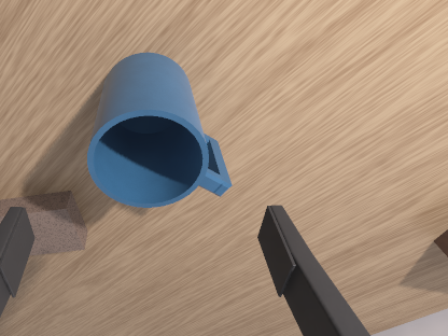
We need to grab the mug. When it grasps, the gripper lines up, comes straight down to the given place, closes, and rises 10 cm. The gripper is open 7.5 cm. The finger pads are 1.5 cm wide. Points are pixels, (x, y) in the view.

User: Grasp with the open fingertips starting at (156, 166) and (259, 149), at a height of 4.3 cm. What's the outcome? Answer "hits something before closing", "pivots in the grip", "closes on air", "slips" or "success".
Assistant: hits something before closing
